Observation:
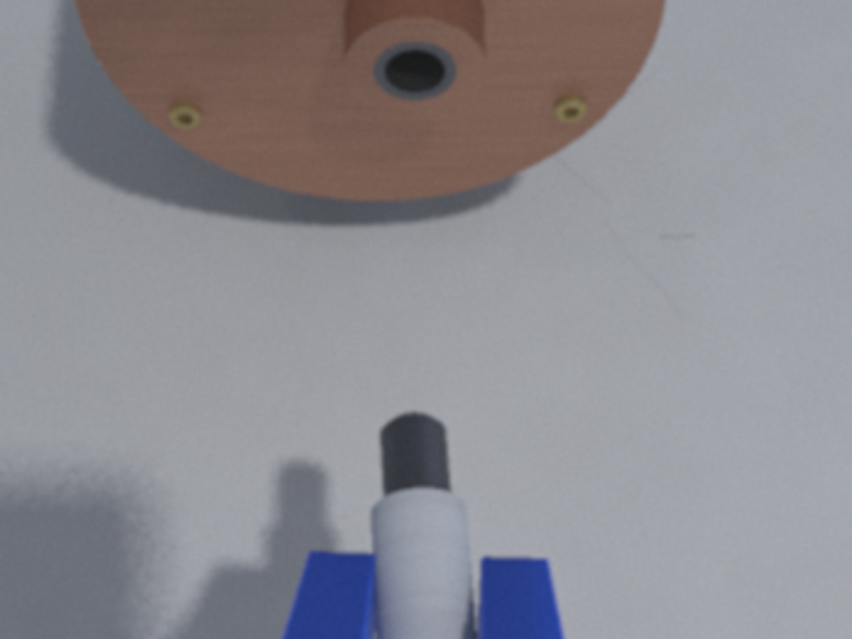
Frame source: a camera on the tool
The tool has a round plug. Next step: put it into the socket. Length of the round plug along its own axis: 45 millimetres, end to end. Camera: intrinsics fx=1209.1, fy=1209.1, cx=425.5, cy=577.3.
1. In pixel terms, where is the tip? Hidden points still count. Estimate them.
(412, 424)
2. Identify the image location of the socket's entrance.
(415, 71)
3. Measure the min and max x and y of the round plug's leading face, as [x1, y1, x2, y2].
[389, 411, 435, 437]
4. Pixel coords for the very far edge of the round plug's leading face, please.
(412, 437)
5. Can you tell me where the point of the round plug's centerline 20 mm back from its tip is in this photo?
(421, 551)
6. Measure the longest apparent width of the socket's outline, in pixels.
61 px
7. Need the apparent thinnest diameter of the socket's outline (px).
43 px
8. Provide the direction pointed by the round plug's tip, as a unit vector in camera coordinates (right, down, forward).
[-0.06, -0.90, 0.43]
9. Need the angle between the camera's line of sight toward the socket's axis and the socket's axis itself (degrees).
49°
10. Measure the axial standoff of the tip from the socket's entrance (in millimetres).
62 mm
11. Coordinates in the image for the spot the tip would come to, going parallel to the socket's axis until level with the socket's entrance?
(408, 65)
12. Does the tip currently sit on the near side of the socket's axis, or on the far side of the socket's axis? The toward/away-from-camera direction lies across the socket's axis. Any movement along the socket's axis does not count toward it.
near side
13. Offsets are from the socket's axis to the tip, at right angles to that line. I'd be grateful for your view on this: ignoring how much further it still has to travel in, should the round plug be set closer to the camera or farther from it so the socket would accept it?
farther
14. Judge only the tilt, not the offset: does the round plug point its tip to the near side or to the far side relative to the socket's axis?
far side
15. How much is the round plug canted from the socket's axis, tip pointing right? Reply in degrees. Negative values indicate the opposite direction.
-3
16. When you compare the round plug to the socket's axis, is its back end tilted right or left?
right
